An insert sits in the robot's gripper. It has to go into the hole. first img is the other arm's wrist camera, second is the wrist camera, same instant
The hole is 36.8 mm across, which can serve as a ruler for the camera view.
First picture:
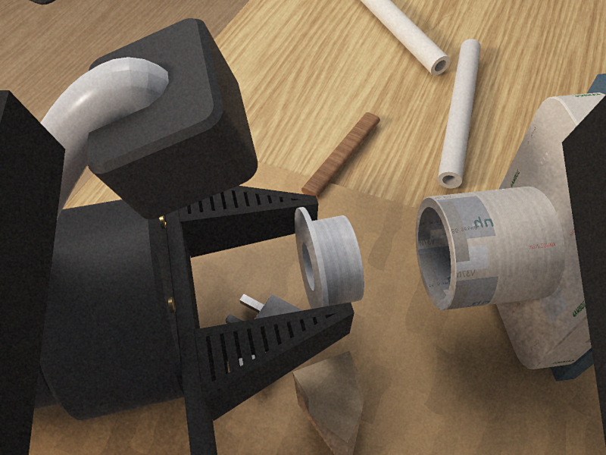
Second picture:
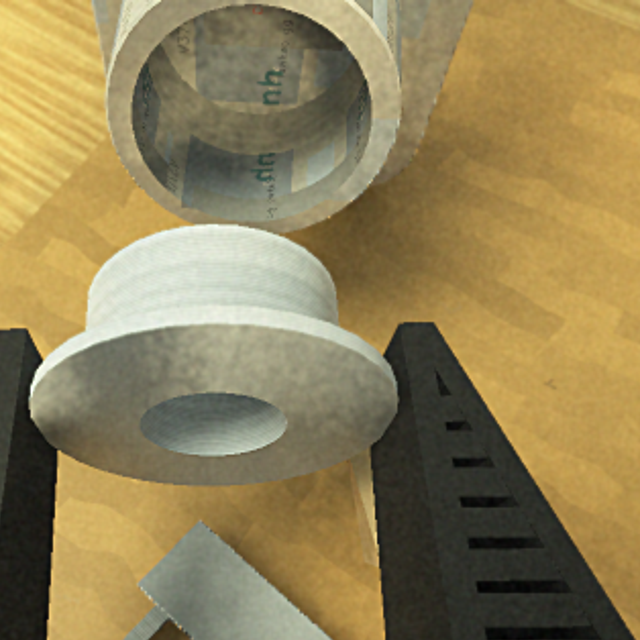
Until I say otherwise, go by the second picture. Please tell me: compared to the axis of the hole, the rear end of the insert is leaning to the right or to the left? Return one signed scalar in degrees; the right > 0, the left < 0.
6
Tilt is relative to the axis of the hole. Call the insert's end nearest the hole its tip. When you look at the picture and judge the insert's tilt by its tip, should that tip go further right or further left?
The tip should go further right.
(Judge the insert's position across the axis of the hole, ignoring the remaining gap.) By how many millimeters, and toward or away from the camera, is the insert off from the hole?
1.2 mm away from the camera.
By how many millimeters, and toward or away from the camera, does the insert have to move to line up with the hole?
1.2 mm toward the camera.
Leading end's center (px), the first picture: (350, 257)
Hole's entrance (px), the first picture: (433, 253)
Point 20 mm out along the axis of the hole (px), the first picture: (383, 258)
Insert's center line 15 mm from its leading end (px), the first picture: (313, 265)
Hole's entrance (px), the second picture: (249, 133)
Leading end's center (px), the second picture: (211, 315)
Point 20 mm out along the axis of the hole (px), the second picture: (239, 237)
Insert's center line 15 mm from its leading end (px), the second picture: (212, 412)
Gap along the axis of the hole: 32.7 mm
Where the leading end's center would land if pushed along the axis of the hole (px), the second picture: (231, 138)
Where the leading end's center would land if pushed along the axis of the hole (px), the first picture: (430, 248)
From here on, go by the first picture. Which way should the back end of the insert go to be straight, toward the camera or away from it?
Away from the camera, by 4°.
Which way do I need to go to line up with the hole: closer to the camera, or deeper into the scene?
Closer to the camera.
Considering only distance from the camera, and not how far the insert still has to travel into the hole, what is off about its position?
It is too far from the camera
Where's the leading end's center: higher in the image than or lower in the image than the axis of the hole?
Higher
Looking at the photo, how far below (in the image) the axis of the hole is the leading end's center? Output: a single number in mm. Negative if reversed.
-1.8
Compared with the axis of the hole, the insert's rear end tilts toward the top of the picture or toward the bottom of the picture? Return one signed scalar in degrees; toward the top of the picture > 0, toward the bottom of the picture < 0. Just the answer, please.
-5
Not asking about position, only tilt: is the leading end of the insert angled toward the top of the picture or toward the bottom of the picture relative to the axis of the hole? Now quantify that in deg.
Up, 5°
